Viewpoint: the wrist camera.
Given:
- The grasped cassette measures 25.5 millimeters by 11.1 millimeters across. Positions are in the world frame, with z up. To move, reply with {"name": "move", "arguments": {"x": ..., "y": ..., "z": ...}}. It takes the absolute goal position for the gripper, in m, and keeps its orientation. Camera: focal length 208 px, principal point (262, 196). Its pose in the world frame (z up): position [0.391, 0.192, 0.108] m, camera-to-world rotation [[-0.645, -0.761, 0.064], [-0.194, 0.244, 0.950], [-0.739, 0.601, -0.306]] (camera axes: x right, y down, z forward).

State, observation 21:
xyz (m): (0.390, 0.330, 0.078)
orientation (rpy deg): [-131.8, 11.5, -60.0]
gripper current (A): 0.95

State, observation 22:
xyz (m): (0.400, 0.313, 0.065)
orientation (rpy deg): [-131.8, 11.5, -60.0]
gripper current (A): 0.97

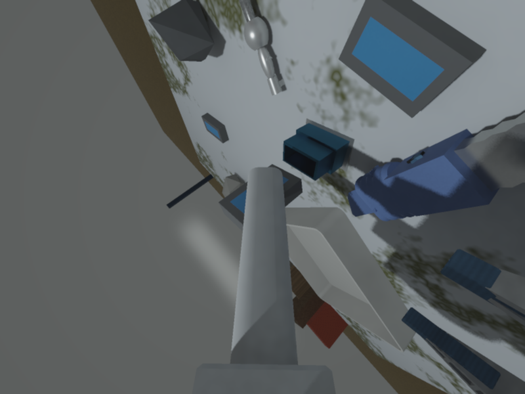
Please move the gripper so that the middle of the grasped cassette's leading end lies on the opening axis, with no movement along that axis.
{"name": "move", "arguments": {"x": 0.405, "y": 0.315, "z": 0.065}}

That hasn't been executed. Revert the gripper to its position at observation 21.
{"name": "move", "arguments": {"x": 0.390, "y": 0.330, "z": 0.078}}
